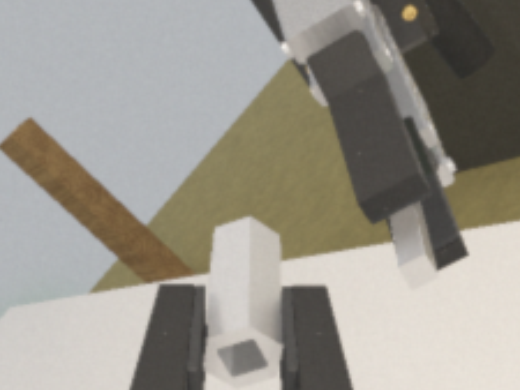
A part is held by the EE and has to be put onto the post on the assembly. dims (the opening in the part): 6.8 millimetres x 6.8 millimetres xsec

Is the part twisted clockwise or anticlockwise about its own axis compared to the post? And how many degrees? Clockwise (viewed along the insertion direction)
10° clockwise

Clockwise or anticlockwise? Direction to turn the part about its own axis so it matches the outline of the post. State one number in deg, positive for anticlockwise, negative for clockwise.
10

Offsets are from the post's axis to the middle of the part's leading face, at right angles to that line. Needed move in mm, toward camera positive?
-11.0 mm

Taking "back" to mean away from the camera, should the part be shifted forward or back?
back

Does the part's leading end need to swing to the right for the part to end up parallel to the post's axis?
yes

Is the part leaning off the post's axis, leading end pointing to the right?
no

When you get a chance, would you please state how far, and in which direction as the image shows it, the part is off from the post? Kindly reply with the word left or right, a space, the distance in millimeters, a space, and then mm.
left 33.9 mm

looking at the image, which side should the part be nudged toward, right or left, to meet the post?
right

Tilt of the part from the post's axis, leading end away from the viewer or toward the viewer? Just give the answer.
toward

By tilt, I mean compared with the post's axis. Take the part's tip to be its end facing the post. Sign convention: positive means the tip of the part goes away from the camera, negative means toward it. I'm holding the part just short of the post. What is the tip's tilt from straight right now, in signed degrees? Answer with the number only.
-8
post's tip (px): (418, 272)
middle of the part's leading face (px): (245, 245)
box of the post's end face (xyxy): [397, 253, 439, 291]
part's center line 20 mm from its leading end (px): (243, 312)
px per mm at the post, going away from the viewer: 4.3
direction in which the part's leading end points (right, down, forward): [-0.07, -0.62, 0.79]
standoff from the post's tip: 6.5 mm
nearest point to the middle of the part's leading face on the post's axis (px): (421, 288)
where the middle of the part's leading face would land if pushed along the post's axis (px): (247, 230)
